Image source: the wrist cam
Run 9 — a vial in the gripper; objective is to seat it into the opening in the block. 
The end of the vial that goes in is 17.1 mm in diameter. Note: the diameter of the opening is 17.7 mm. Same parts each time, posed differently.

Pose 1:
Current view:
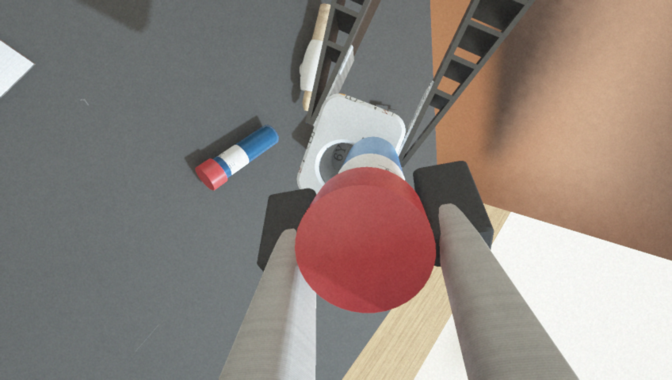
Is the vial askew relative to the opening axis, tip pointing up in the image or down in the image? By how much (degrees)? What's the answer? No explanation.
Up, 6 degrees

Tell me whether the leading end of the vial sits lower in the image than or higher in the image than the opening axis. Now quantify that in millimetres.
Higher, 2.7 mm

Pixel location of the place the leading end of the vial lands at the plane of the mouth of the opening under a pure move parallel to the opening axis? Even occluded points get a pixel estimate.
(373, 160)

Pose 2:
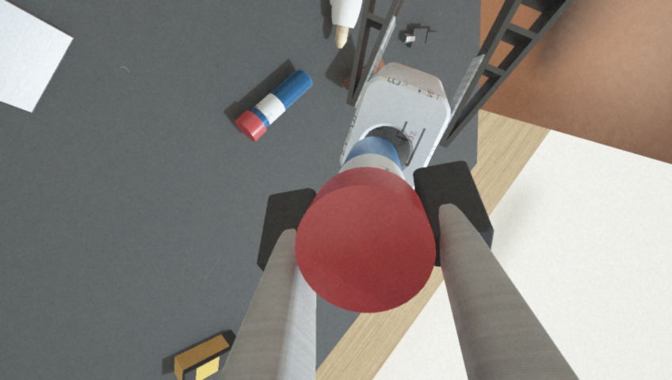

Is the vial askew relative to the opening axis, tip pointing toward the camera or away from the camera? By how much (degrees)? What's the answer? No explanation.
Away, 11 degrees

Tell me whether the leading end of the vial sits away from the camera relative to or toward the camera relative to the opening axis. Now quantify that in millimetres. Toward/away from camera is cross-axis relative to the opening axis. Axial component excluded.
Away, 1.8 mm

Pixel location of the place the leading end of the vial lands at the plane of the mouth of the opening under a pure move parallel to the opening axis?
(376, 152)

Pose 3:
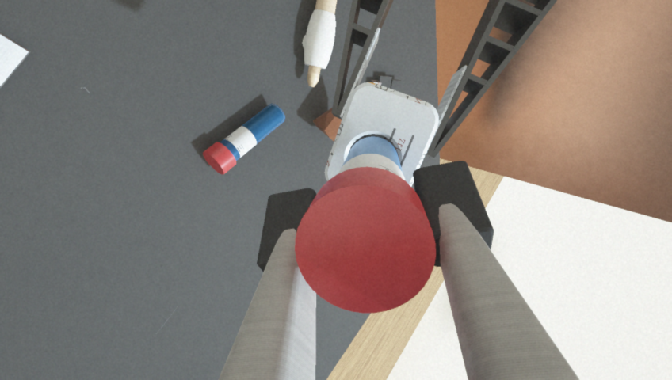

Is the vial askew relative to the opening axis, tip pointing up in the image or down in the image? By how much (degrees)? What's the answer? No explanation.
0 degrees

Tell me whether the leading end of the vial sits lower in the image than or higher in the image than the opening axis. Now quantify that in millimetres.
Lower, 0.1 mm

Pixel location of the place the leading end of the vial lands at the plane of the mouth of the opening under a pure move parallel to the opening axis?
(372, 160)

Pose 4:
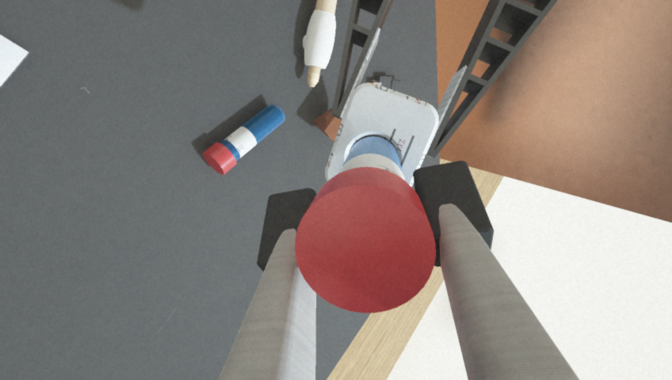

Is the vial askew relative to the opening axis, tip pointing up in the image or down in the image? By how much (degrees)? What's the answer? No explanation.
0 degrees

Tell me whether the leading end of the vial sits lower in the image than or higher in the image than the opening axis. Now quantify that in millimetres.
0.0 mm

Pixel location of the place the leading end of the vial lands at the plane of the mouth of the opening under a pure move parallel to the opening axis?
(372, 160)

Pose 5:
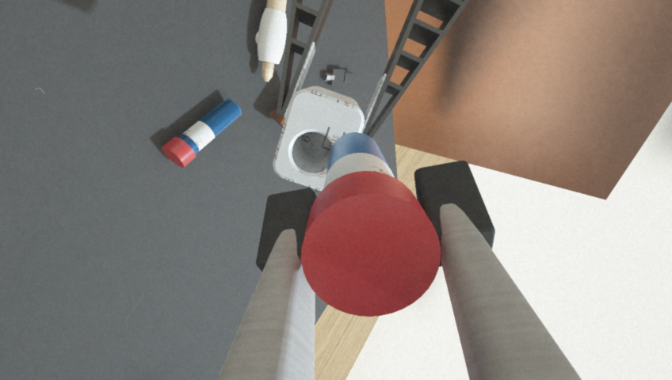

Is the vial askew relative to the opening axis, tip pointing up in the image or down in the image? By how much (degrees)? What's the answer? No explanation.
0 degrees

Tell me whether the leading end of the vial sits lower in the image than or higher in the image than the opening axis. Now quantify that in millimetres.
Higher, 4.2 mm

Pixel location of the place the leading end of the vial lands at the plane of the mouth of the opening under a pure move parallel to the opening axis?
(352, 143)

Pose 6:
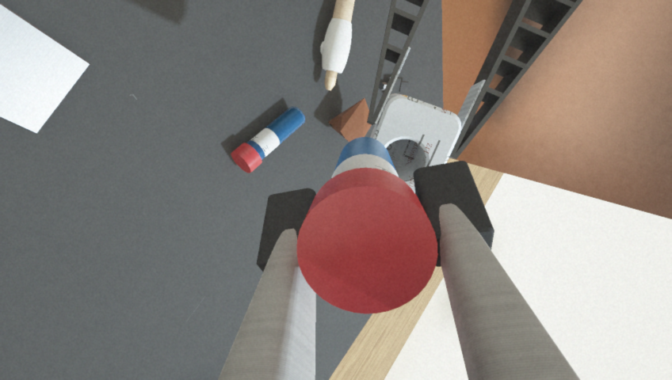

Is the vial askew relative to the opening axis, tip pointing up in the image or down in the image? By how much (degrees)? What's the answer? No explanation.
0 degrees

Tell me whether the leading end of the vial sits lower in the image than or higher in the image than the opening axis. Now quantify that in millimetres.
Higher, 4.1 mm

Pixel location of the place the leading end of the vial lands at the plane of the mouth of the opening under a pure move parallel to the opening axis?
(366, 150)

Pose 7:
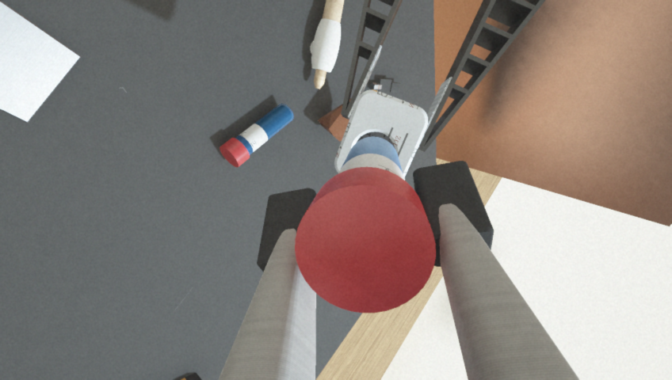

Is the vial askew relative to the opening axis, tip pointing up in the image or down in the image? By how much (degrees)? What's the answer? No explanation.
0 degrees

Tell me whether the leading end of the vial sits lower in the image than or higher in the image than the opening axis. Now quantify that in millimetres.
Higher, 2.0 mm

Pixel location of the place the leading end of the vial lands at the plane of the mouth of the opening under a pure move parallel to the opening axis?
(374, 148)

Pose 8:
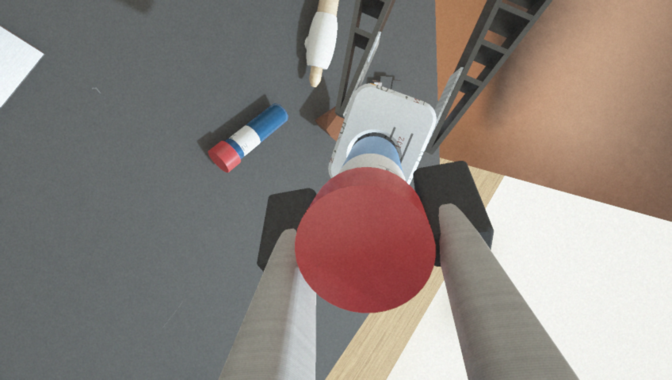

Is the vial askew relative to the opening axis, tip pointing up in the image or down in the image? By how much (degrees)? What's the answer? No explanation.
0 degrees

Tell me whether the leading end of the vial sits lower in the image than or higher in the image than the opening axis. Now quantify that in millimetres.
Higher, 0.2 mm

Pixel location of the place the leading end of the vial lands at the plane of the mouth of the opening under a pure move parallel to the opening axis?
(373, 156)
